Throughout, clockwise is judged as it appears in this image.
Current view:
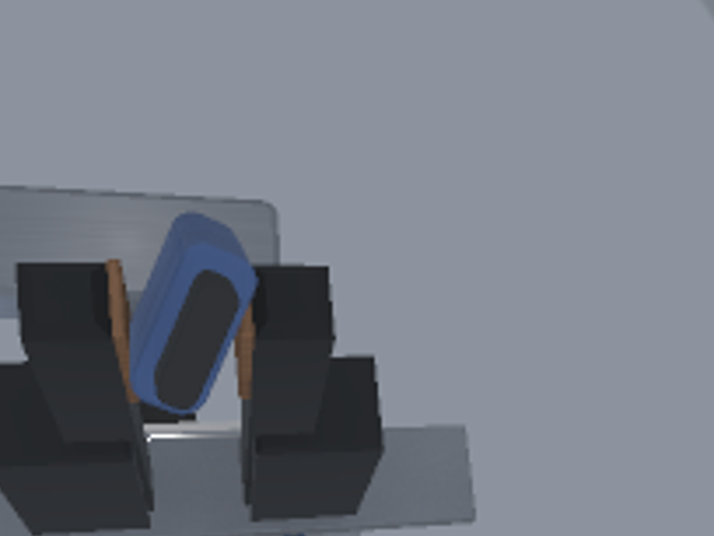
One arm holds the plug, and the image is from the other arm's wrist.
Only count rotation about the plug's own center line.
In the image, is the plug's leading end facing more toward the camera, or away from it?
toward

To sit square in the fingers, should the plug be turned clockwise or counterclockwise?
counterclockwise
